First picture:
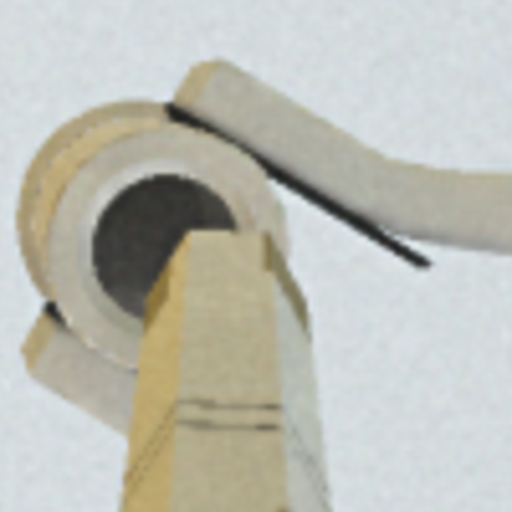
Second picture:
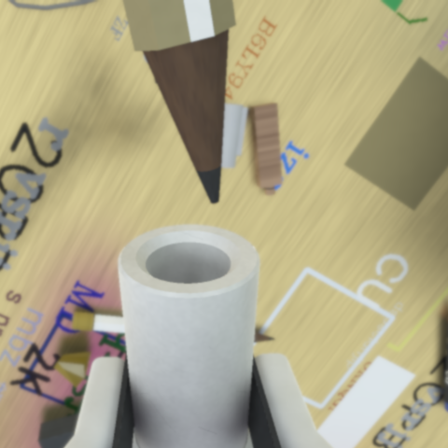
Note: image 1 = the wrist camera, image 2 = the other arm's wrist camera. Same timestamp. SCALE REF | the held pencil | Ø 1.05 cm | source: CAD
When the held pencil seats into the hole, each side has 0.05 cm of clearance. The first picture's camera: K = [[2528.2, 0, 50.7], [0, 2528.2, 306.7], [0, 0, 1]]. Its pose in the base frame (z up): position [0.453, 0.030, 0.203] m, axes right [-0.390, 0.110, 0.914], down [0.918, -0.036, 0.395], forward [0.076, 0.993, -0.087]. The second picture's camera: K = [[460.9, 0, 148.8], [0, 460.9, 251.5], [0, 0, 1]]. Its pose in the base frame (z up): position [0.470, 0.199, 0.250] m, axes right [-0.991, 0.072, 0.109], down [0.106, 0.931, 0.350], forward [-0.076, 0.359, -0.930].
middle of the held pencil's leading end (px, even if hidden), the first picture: (227, 237)
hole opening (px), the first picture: (167, 250)
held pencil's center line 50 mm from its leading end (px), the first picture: (226, 442)
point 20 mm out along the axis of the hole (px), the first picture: (189, 272)
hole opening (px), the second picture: (187, 254)
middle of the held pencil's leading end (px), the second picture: (214, 201)
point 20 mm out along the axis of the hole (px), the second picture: (185, 101)
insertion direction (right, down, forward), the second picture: [0.05, 0.87, 0.49]
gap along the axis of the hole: 9 mm
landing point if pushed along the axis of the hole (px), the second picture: (213, 262)
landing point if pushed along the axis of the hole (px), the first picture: (216, 230)
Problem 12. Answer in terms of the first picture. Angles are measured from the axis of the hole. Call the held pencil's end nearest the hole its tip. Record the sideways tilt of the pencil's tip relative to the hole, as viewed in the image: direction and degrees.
Right, 6°
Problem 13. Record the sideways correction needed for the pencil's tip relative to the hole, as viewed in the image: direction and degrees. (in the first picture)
Left, 6°
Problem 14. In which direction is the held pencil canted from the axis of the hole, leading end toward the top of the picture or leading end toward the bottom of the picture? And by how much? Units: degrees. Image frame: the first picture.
up, 9 degrees
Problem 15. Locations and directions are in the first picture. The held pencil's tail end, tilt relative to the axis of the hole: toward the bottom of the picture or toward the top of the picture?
down
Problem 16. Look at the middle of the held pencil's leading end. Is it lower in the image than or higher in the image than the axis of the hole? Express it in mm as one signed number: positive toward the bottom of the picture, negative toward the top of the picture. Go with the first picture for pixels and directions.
-2
